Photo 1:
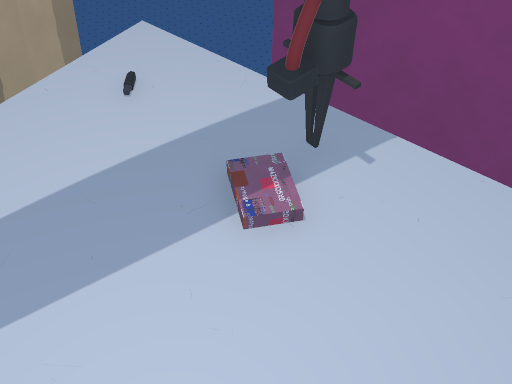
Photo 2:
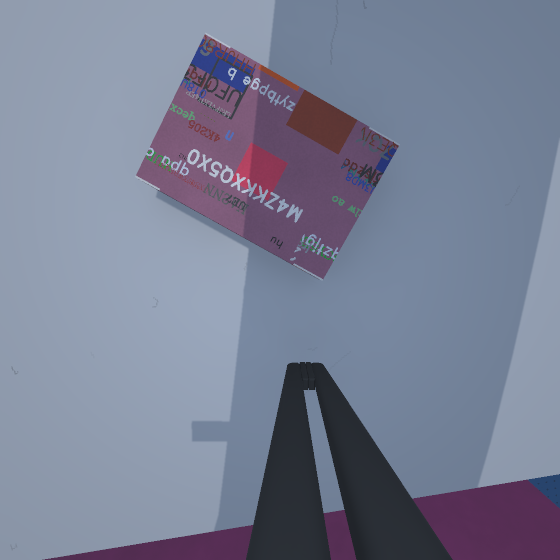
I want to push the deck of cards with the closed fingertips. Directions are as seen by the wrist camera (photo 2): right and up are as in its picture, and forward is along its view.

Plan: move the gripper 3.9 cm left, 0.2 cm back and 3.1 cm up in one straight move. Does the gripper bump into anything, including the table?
No.
